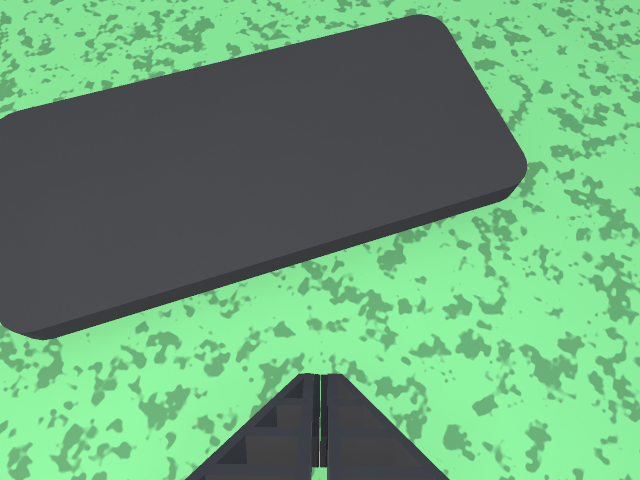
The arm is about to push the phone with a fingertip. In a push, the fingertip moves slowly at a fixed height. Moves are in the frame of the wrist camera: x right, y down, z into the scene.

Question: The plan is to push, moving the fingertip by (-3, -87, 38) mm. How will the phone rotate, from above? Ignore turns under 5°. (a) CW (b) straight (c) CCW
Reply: c

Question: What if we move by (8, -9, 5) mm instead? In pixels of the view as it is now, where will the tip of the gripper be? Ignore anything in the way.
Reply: (350, 348)
